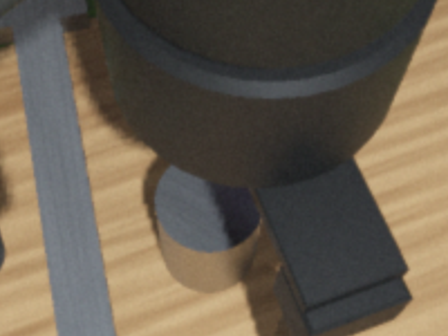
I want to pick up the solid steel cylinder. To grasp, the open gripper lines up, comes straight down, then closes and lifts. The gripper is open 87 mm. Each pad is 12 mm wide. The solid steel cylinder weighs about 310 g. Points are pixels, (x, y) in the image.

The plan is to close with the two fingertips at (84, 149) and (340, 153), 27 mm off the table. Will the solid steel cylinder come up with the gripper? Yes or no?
No
